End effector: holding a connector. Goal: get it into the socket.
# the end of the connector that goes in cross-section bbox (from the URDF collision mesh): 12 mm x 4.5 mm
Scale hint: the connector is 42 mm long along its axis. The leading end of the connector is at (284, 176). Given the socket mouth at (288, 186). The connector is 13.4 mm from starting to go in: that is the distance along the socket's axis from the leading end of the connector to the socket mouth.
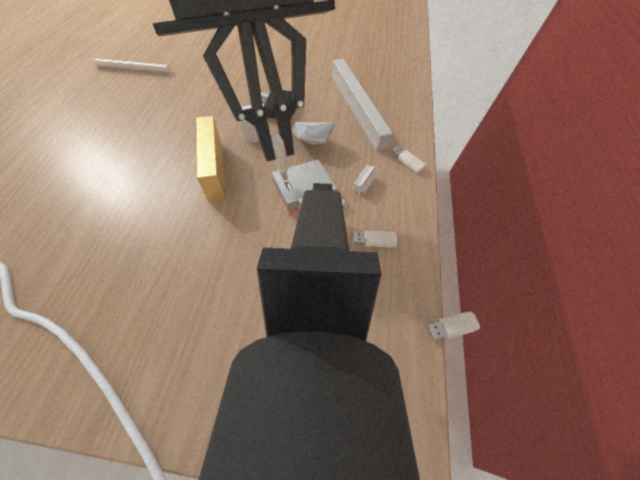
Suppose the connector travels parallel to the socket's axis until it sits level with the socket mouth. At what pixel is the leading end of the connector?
(285, 186)
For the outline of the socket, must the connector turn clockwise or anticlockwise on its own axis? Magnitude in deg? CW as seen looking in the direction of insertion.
Hard to tell from this view: probably between 7° clockwise and 22° anticlockwise. I'd look again from closer, or from another side.
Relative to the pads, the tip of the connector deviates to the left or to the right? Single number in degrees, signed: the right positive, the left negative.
3
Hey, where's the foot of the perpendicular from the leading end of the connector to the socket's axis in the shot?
(287, 176)
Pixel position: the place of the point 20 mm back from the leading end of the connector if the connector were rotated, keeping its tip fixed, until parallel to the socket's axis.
(282, 160)
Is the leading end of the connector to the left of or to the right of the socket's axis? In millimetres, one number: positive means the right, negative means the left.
-3
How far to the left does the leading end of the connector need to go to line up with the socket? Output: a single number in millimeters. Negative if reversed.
-3
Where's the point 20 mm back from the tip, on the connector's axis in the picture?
(281, 160)
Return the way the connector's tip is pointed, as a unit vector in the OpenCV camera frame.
[0.04, 0.57, 0.82]
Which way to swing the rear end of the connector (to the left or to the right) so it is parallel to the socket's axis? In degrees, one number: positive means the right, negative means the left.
3
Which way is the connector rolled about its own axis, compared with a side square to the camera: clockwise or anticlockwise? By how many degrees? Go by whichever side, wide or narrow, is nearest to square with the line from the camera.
Hard to tell from this view: somewhere between 2° anticlockwise and 30° anticlockwise. I'd look again from closer, or from another side.
